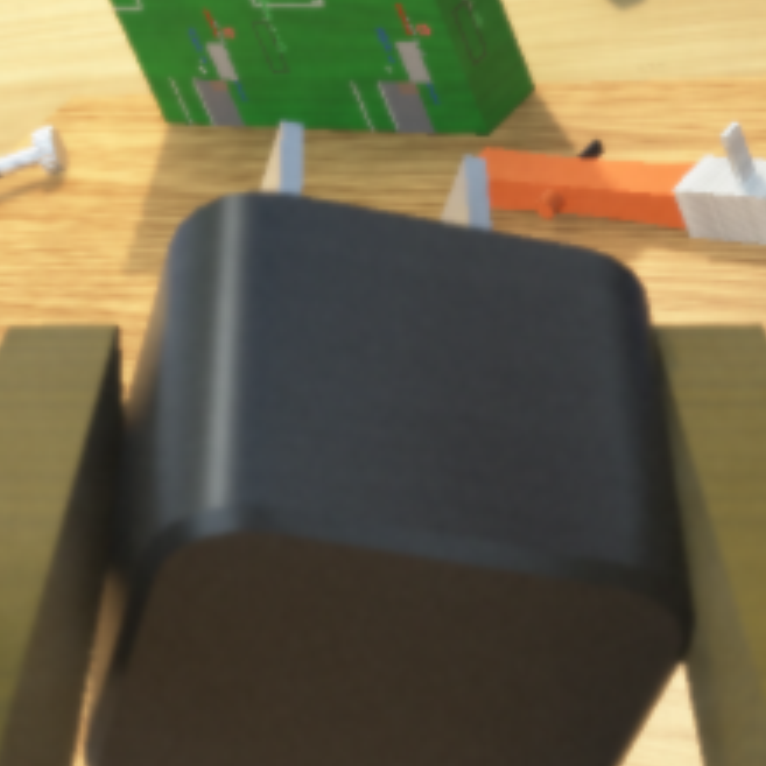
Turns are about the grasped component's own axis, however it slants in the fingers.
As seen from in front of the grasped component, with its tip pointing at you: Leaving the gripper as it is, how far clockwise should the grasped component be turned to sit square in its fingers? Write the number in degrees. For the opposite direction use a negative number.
14.8

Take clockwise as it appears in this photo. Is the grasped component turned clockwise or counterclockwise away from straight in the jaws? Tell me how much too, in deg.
Clockwise, 14.8 degrees
